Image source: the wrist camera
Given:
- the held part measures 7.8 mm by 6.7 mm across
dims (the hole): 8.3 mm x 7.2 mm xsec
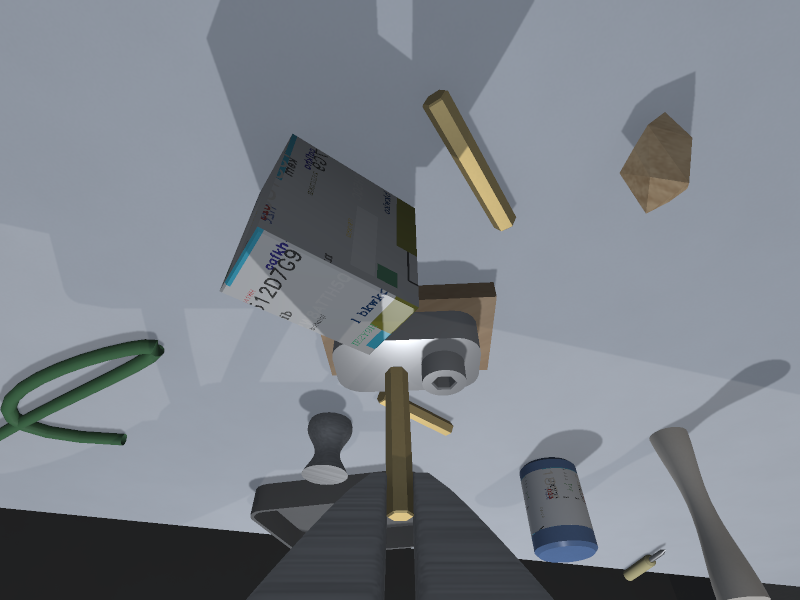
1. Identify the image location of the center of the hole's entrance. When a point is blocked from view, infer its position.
(444, 383)

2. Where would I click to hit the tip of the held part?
(396, 371)

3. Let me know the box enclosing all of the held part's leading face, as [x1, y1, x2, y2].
[387, 366, 405, 376]

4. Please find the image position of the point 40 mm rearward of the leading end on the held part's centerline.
(399, 488)

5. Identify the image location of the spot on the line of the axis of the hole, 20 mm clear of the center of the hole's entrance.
(448, 433)

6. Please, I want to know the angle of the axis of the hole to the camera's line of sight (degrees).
56 degrees

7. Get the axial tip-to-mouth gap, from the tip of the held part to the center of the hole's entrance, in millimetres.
3 mm

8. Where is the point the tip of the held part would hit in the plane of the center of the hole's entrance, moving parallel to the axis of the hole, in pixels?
(396, 364)

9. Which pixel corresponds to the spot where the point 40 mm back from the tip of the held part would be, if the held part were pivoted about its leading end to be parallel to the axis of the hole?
(395, 488)

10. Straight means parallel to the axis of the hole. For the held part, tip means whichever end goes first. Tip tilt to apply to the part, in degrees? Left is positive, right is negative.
-2°

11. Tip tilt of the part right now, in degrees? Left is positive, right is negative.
+2°

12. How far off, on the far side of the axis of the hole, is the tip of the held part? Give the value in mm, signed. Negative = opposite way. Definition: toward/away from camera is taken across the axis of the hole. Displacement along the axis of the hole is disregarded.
-12

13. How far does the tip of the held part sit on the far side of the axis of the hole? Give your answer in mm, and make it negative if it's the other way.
-12

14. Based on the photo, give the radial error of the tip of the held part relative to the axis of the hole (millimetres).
21 mm
